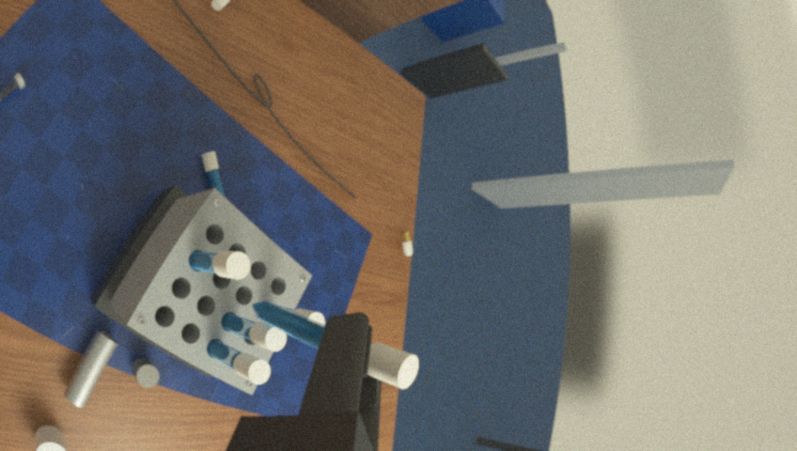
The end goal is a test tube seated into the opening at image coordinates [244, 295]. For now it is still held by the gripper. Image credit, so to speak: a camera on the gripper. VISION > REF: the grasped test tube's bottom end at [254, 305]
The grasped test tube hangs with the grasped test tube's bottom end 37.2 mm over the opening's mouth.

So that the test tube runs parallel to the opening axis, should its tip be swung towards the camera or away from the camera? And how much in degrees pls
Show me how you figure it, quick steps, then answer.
If it were straight, the test tube would be seen about 31° from end-on
It's seen about 37° from end-on
Its back end leans 37 - 31 = 6° away from the camera, so its tip points towards the camera
=> Away, 6°

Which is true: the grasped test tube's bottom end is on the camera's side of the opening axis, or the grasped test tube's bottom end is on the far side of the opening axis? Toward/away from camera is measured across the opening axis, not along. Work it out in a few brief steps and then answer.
Tip at [254, 305], opening at [244, 295]
Gap along the axis ≈ 37.2 mm
Pushed straight in, it lands at [220, 296]
Its miss has a component of 22.9 px towards the camera
Scale that way ≈ 1.59 px/mm
Offset = 22.9 / 1.59 = 14.4 mm
=> Camera's side
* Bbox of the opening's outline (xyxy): [235, 285, 252, 305]
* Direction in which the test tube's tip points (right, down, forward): [-0.82, -0.10, 0.57]
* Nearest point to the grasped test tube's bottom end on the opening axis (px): [280, 304]
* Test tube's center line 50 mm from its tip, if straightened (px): [325, 323]
